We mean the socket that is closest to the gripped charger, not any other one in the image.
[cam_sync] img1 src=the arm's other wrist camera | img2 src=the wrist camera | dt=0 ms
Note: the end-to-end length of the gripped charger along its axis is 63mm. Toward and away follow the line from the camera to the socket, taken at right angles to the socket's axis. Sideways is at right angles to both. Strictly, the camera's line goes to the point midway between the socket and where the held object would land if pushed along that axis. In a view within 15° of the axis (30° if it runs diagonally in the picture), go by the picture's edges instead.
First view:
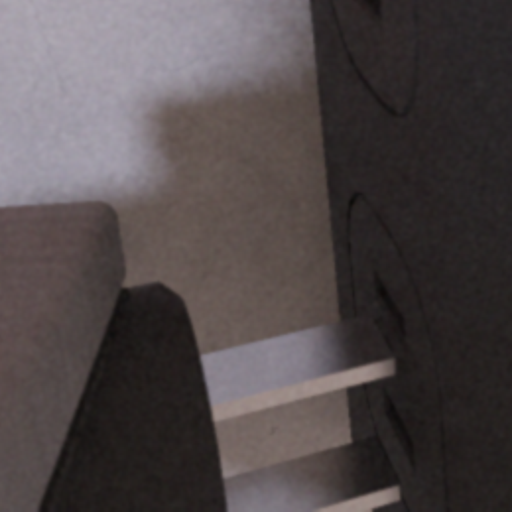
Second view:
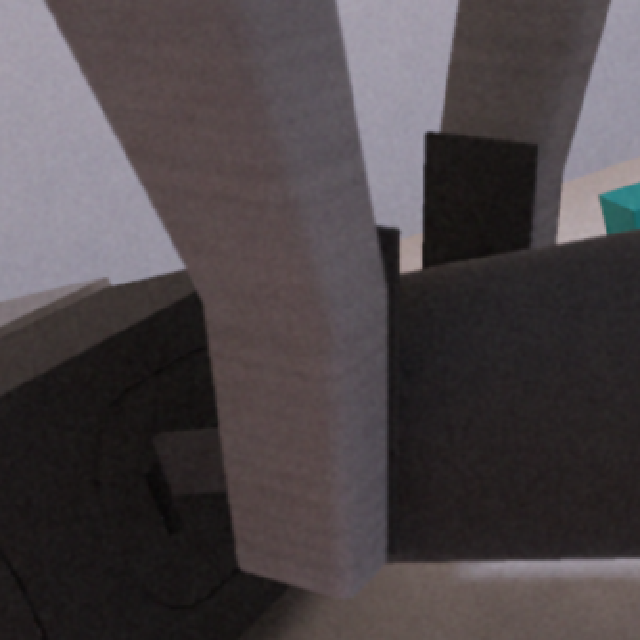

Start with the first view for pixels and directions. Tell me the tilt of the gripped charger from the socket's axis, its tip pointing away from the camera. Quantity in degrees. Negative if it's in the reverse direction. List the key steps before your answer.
If it were straight, the gripped charger would be seen about 78° from end-on
It's seen about 77° from end-on
Its tail end leans 78 - 77 = 1° toward the camera, so its tip points away from the camera
Answer: 1

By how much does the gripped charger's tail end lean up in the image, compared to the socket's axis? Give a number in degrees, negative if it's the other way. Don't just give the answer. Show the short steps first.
Tip at (389, 405)
20 mm back along its center line: (152, 469)
If it were straight, that would be at (153, 478)
The difference has a component of 8.8 px up in the image
At about 13.52 px/mm, that's 8.8 / 13.52 = 0.7 mm
Its tail end leans asin(0.7 / 20) = 2° that way, so its tip points down in the image
Answer: 2

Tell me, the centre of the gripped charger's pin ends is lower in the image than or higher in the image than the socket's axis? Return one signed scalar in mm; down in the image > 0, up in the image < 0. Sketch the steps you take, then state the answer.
Tip at (389, 405), socket at (394, 369)
Gap along the axis ≈ 1.9 mm
Pushed straight in, it lands at (409, 398)
Its miss has a component of 32.7 px down in the image
Scale that way ≈ 12.23 px/mm
Offset = 32.7 / 12.23 = 2.7 mm
Answer: 2.7

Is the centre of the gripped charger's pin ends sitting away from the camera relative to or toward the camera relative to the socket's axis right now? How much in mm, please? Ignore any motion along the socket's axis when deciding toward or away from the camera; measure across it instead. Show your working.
The first view: tip at (389, 405), socket at (394, 369)
The second view: tip at (202, 439), socket at (201, 474)
Let g be the gap along the axis, d the offset away from the first view's camera, and s the offset downward in the first view
s ≈ 2.7 mm
In the first view it looks 1.2 mm out along the axis: 0.97 g + 0.22 d = 1.2
In the second view it looks -3.8 mm across the axis (down is positive): 0.46 d - 0.89 s = -3.8
Solving: g = 1.9 mm, d = -3.0 mm
Answer: toward, 3.0 mm

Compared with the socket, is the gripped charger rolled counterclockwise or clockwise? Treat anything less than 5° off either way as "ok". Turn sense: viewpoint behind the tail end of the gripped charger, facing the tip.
ok

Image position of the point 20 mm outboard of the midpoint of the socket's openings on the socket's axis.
(169, 437)

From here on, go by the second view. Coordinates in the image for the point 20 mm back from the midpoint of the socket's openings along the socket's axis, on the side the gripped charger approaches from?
(352, 458)

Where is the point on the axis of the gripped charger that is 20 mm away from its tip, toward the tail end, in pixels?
(353, 423)

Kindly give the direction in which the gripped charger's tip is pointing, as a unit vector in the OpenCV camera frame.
[-0.84, 0.02, 0.55]

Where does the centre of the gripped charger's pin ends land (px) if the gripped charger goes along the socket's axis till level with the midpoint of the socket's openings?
(188, 440)

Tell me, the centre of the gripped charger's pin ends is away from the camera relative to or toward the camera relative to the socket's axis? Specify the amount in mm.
toward, 1.3 mm
